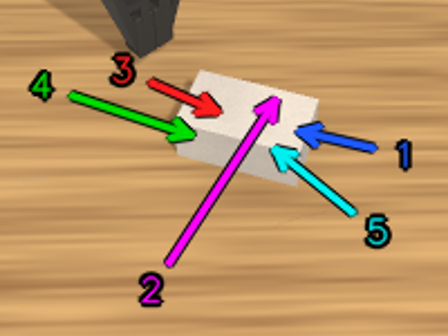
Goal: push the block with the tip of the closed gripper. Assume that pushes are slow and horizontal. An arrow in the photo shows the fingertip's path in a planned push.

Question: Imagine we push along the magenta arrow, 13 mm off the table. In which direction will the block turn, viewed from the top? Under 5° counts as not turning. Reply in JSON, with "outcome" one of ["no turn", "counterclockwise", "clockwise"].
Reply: {"outcome": "counterclockwise"}
